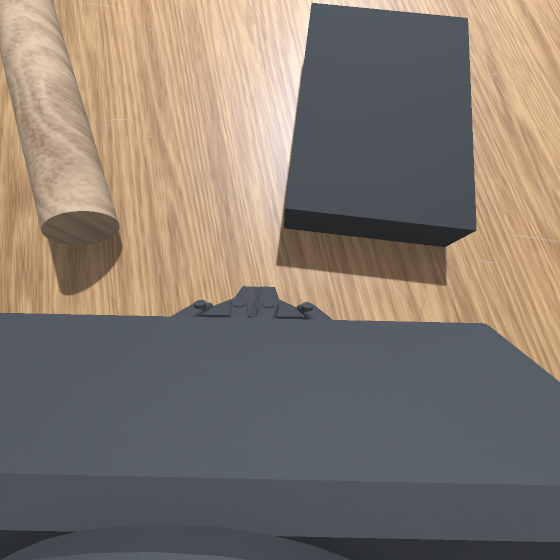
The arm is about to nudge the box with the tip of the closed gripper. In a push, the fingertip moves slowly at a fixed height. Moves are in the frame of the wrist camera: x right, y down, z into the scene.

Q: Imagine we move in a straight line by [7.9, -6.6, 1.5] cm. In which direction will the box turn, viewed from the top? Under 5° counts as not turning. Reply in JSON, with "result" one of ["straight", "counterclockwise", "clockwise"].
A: {"result": "counterclockwise"}

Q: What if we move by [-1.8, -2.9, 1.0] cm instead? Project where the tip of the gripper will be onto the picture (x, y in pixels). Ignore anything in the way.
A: [225, 243]
